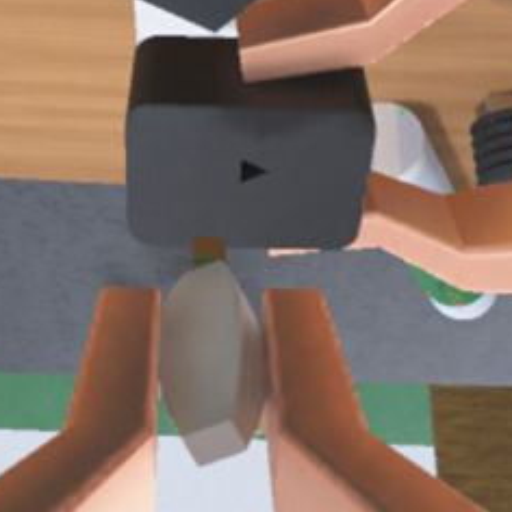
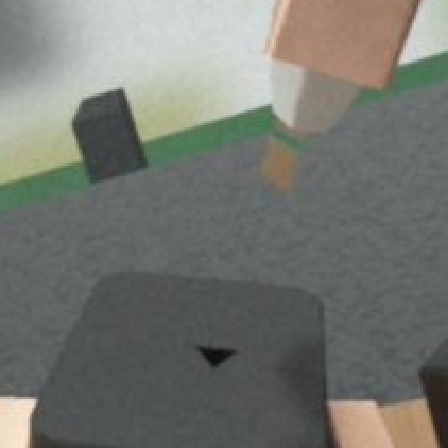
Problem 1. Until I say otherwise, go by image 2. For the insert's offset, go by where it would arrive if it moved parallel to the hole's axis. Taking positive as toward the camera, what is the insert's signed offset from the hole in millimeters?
-7.0 mm
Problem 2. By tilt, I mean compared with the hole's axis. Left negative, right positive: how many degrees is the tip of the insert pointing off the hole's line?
-13°
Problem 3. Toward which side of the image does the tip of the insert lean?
Left
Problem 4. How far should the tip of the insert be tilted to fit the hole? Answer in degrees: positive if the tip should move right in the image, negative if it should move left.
+13°
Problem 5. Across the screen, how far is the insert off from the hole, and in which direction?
6.8 mm to the right
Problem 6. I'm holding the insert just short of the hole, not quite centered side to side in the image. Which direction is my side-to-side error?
Rightward.
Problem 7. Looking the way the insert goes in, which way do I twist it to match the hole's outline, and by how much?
Clockwise, 25°
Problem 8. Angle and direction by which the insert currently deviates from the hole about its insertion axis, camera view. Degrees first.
25° counterclockwise
